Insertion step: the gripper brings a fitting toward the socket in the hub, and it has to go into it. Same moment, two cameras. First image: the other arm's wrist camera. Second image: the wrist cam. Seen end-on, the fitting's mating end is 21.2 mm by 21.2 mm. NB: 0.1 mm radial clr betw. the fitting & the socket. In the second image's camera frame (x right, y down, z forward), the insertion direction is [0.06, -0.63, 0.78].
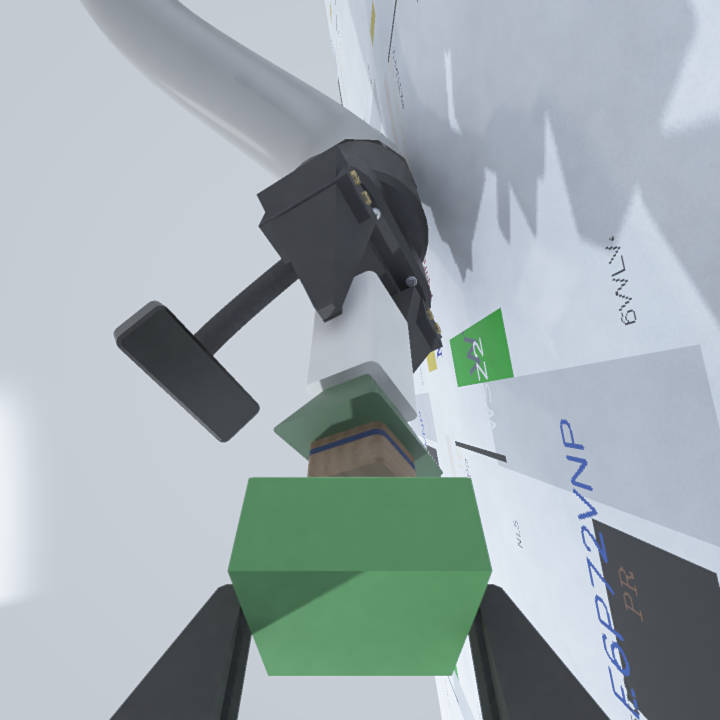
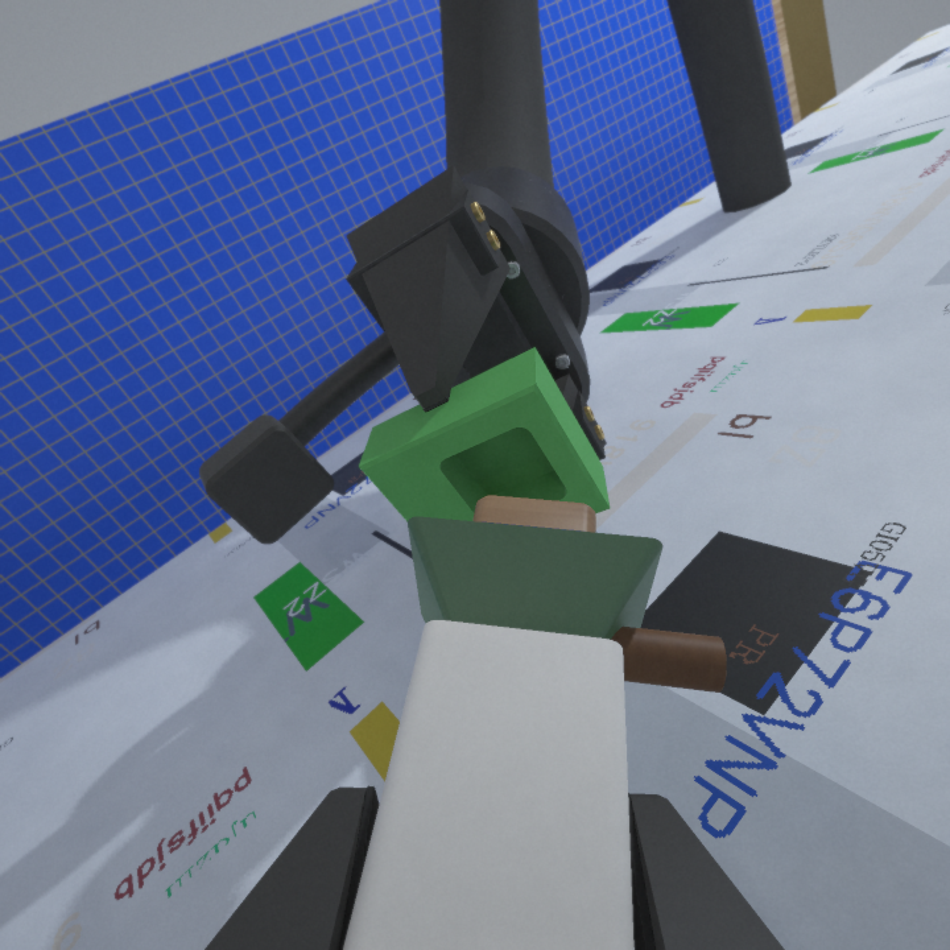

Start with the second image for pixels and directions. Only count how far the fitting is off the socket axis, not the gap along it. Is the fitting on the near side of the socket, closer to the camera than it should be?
Yes
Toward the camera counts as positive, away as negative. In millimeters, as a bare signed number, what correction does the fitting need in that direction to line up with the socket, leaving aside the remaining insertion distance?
-1.6
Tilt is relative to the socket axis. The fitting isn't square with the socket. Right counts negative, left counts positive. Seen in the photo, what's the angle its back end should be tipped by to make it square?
-5°
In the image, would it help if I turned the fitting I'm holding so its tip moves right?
No
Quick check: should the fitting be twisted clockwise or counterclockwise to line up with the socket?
counterclockwise
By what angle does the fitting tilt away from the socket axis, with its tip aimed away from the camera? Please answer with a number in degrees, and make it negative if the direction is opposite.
-3
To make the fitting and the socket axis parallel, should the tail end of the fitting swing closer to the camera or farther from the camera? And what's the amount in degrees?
closer, 3°
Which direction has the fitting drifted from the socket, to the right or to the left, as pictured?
It has drifted to the right.
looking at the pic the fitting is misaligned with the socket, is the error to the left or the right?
to the right
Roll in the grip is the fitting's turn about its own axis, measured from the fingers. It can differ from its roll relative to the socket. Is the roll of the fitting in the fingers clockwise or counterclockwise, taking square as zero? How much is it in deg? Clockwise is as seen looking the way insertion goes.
0°
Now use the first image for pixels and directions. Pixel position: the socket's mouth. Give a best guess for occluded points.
(356, 554)
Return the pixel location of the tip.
(363, 491)
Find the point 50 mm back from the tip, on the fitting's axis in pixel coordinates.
(363, 349)
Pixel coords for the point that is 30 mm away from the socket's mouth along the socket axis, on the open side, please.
(357, 439)
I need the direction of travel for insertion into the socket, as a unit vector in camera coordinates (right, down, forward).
[0.00, 0.63, -0.78]
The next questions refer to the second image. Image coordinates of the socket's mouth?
(503, 479)
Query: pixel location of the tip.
(533, 537)
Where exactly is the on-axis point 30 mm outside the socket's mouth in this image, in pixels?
(499, 588)
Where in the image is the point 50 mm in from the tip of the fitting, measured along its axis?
(503, 833)
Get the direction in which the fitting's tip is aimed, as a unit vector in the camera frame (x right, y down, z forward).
[0.15, -0.66, 0.73]
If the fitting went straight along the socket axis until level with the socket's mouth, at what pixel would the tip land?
(532, 474)
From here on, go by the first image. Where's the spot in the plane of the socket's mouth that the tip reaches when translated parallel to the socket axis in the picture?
(363, 569)
